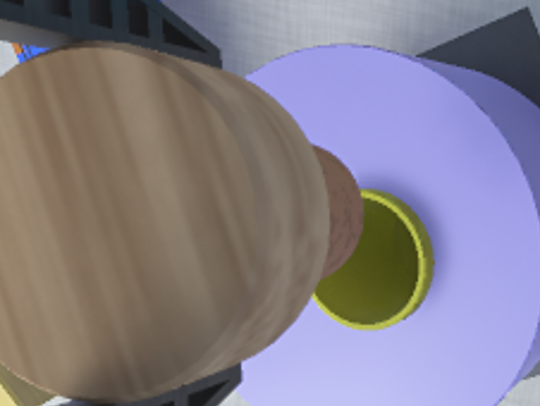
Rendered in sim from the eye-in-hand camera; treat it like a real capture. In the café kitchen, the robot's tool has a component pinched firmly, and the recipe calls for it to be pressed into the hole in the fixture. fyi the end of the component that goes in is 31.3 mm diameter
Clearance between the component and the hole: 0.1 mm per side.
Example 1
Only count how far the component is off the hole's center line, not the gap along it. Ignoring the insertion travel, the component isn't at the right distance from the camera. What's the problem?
It's too close to the camera.
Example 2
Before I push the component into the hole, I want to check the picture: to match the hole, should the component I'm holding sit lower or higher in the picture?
lower
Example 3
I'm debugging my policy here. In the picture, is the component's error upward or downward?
Upward
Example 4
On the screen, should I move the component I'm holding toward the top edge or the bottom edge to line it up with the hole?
bottom
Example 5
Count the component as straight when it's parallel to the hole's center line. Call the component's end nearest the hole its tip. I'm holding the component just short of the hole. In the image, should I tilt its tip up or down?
Up
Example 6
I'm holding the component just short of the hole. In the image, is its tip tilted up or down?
Down
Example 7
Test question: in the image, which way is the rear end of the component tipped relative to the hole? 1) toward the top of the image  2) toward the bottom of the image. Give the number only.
1
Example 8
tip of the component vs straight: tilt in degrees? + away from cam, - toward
+8.2°
